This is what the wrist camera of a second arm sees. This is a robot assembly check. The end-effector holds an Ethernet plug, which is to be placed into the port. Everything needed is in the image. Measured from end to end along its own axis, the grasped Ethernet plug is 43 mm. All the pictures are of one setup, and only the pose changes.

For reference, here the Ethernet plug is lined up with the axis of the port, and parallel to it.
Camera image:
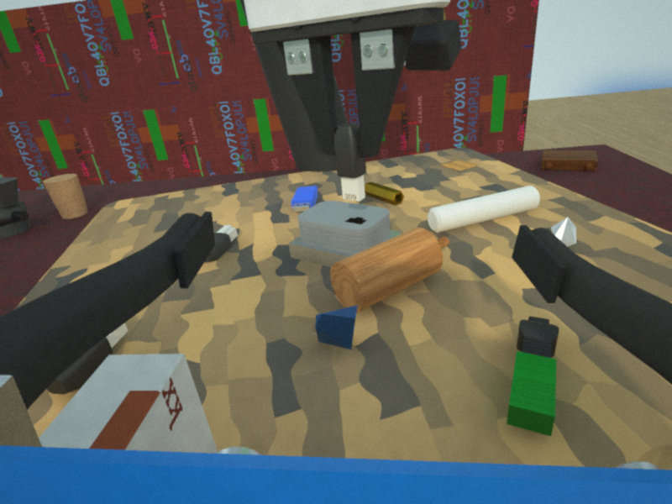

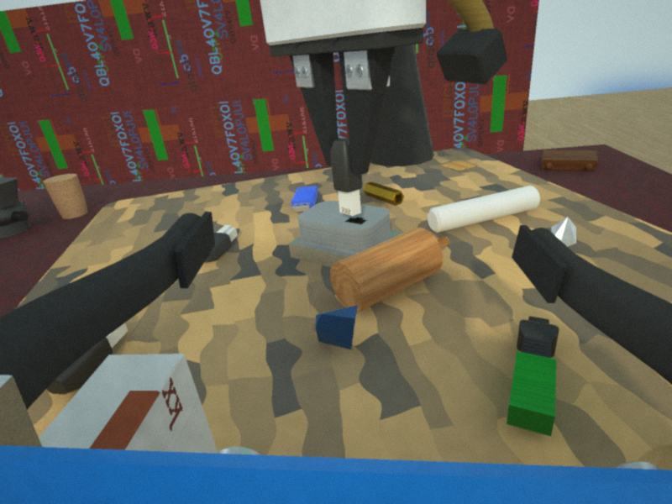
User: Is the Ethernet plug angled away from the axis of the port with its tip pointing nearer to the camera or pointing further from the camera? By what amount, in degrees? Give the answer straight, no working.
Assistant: nearer, 3 degrees

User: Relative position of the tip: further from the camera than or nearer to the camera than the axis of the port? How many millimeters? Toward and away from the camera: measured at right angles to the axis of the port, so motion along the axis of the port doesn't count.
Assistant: nearer, 4.2 mm

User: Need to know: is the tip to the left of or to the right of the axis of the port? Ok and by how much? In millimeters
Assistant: left, 2.9 mm

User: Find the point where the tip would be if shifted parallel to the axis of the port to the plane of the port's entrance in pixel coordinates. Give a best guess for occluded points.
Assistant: (351, 224)

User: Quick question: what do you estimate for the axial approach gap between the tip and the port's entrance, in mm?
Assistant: 7.3 mm

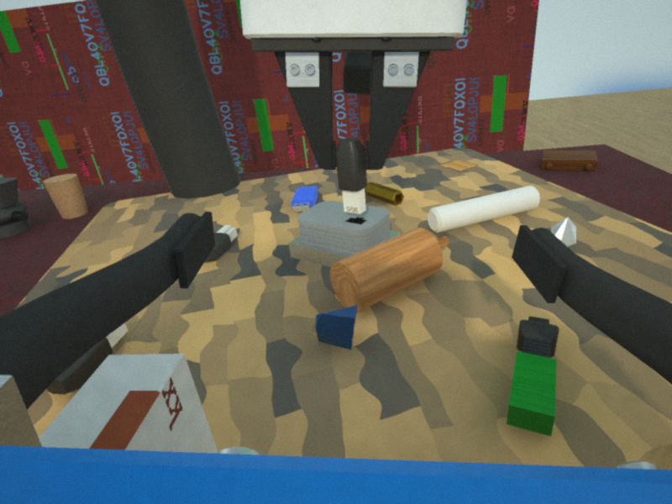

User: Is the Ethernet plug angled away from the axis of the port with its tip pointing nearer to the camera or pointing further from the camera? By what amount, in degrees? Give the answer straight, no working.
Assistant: 0 degrees

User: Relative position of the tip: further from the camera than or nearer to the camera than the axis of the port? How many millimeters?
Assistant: 0.0 mm

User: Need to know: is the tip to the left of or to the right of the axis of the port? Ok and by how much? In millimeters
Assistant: 0.0 mm

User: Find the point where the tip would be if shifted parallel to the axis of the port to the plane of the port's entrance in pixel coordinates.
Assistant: (355, 220)

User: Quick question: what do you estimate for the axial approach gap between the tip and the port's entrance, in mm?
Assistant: 6.5 mm

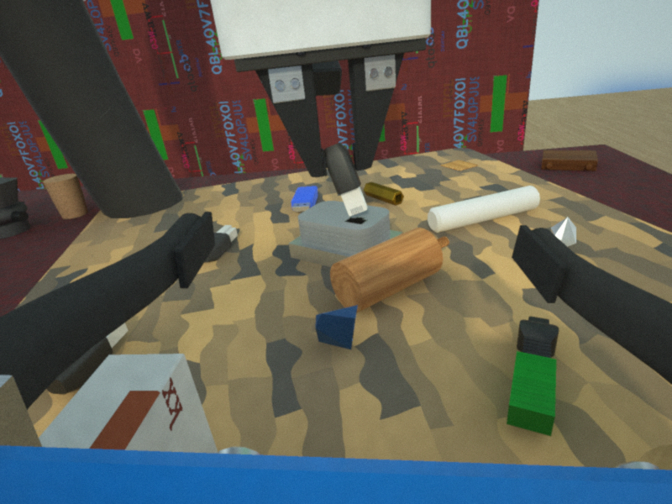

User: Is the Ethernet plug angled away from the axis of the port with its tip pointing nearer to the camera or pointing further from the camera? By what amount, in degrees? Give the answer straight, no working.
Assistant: nearer, 11 degrees

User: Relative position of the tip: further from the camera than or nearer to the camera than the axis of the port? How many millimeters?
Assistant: further, 3.1 mm

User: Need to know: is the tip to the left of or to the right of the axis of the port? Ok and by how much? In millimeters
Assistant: right, 2.1 mm

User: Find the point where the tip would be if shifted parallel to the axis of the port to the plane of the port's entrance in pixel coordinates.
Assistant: (359, 218)

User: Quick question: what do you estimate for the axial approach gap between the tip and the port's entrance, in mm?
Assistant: 4.3 mm

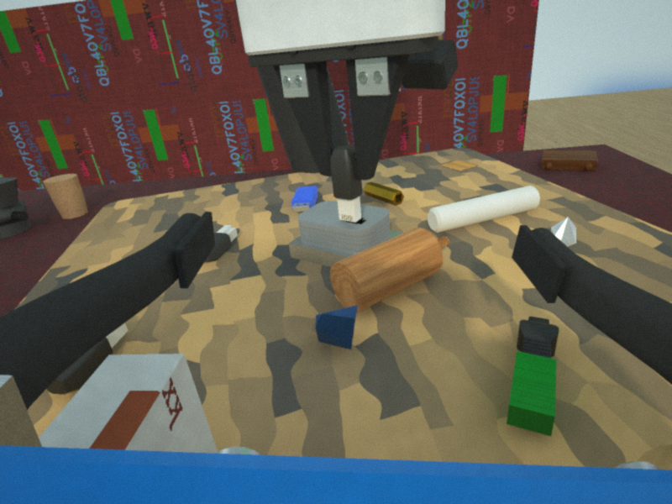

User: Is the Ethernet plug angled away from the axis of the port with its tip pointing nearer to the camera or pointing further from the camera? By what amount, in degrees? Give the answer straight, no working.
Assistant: 0 degrees

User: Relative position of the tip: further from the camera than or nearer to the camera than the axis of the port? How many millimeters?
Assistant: nearer, 4.7 mm

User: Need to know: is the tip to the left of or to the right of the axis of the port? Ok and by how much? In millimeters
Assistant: left, 3.3 mm

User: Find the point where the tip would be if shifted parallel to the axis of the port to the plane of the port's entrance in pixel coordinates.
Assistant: (350, 224)

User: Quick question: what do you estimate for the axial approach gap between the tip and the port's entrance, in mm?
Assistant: 3.5 mm

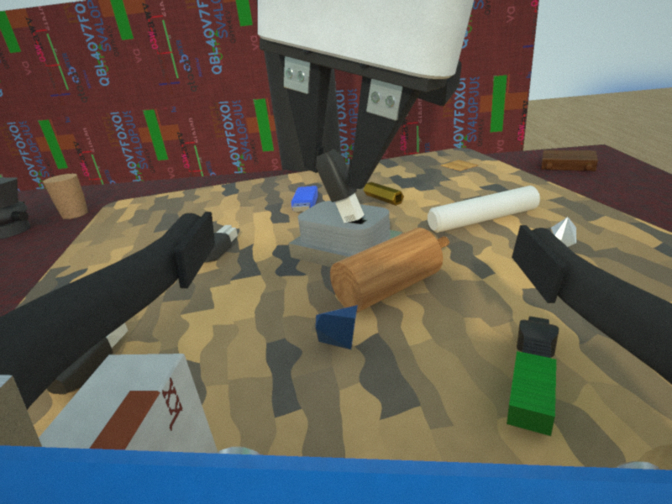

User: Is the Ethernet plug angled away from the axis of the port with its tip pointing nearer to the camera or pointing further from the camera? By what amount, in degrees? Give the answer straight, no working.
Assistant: nearer, 10 degrees

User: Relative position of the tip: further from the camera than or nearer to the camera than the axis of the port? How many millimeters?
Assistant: nearer, 2.5 mm

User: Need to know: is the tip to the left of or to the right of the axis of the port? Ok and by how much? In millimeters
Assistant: left, 0.9 mm

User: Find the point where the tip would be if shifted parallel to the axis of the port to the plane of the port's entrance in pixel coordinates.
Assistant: (354, 222)

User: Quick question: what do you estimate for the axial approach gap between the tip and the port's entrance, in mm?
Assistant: 2.2 mm

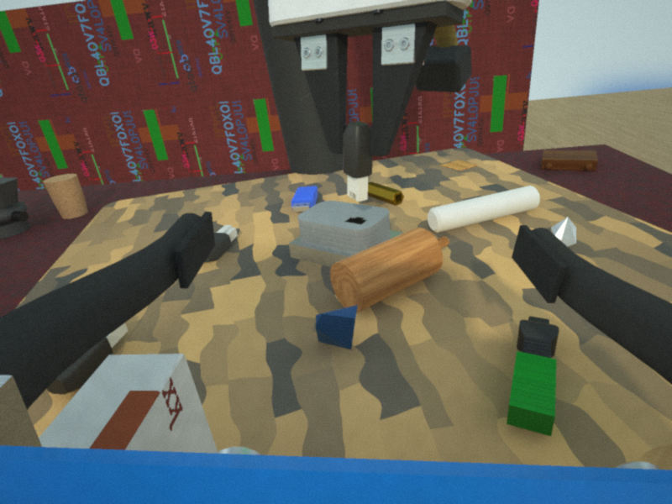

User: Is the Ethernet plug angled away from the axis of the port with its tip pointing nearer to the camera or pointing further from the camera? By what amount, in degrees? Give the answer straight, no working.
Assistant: further, 3 degrees

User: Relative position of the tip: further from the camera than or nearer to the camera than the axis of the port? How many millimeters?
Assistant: nearer, 2.0 mm

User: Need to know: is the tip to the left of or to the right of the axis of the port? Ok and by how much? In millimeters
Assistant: right, 2.0 mm

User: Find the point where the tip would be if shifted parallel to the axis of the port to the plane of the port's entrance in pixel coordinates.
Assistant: (359, 221)

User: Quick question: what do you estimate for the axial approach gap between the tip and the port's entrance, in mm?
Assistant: 15.7 mm

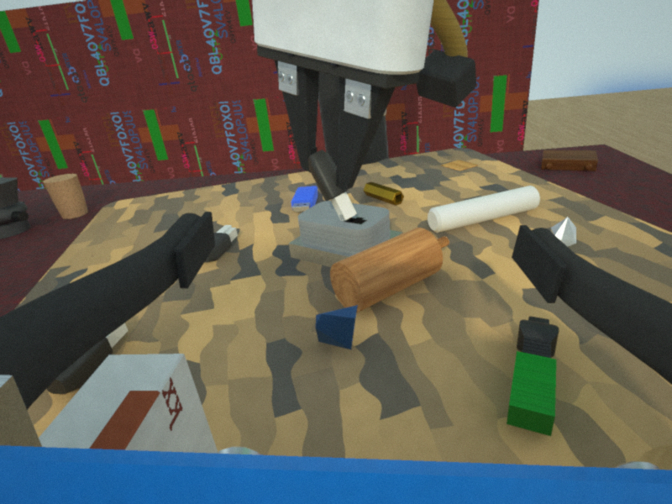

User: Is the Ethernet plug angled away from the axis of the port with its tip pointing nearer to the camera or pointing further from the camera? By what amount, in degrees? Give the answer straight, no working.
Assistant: nearer, 18 degrees

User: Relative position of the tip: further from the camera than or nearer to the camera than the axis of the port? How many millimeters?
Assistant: nearer, 1.9 mm

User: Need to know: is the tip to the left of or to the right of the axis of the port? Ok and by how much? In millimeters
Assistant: left, 4.5 mm

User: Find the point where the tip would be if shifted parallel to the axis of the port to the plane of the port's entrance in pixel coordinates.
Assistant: (348, 222)

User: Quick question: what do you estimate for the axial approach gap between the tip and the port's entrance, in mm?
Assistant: 3.1 mm
